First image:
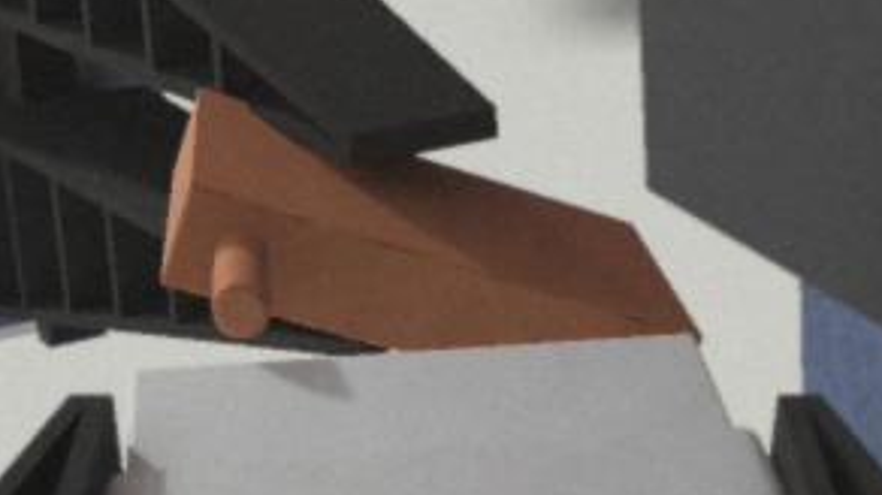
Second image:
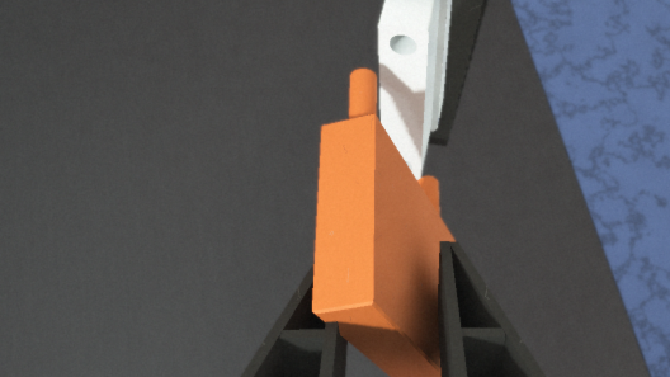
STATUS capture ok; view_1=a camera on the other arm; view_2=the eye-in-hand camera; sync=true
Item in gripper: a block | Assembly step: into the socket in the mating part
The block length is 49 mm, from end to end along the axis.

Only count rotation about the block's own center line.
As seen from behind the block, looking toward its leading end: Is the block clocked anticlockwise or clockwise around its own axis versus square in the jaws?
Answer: anticlockwise
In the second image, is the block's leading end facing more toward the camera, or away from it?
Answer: away
